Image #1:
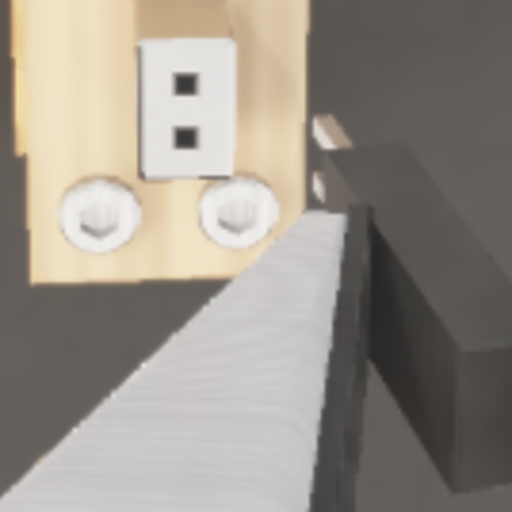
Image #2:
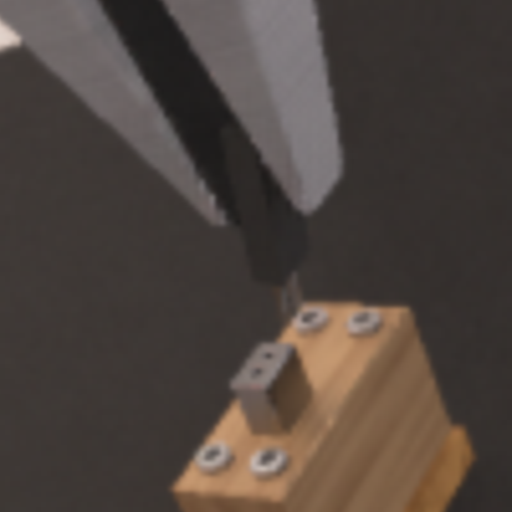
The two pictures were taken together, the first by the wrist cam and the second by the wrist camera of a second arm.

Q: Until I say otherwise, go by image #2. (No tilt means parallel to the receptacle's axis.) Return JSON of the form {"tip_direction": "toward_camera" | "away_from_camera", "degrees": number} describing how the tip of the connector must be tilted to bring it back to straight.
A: {"tip_direction": "toward_camera", "degrees": 6}
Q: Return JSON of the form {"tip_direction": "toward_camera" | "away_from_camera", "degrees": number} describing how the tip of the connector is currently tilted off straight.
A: {"tip_direction": "away_from_camera", "degrees": 6}
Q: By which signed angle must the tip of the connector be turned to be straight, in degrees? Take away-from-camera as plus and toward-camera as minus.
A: -6°
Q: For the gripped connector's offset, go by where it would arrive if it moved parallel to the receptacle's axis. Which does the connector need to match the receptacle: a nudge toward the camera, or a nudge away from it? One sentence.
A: It needs a nudge away from the camera.
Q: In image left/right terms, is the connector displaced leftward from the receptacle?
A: No
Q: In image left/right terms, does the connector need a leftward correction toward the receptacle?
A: Yes
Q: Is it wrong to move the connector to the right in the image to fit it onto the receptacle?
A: Yes
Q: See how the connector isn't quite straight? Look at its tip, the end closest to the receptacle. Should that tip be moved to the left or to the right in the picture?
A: Right
